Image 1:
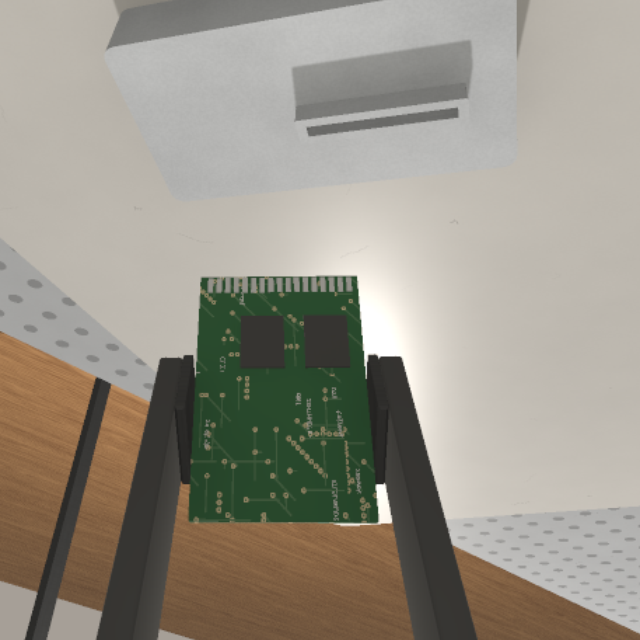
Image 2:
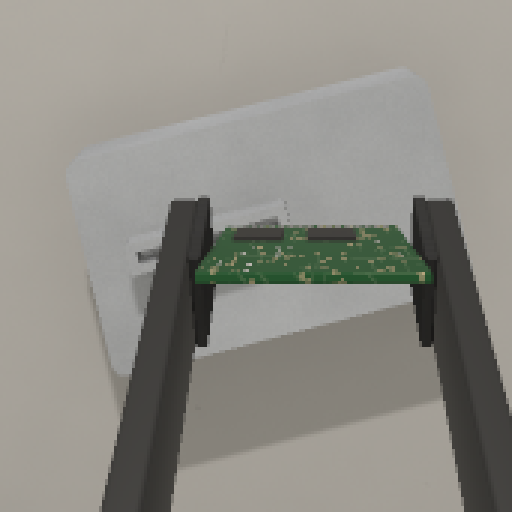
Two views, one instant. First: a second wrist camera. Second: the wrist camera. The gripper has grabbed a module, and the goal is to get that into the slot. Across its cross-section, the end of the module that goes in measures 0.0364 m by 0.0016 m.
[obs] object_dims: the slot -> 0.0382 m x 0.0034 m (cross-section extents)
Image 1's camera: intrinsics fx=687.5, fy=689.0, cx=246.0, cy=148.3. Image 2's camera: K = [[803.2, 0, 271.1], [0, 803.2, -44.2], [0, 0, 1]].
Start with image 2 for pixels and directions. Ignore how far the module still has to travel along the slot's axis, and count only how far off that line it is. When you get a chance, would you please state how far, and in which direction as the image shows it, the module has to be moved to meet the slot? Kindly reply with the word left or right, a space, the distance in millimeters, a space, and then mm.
left 24.3 mm
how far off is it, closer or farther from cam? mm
closer, 14.4 mm
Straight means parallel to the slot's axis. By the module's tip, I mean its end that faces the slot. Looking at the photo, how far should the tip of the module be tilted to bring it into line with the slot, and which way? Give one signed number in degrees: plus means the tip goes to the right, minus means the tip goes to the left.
-4°
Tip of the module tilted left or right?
Right
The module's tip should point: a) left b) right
a
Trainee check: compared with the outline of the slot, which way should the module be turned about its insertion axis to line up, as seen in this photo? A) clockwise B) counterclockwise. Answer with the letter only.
B
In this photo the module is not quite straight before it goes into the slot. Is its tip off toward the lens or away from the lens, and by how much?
Away from the lens, 10°
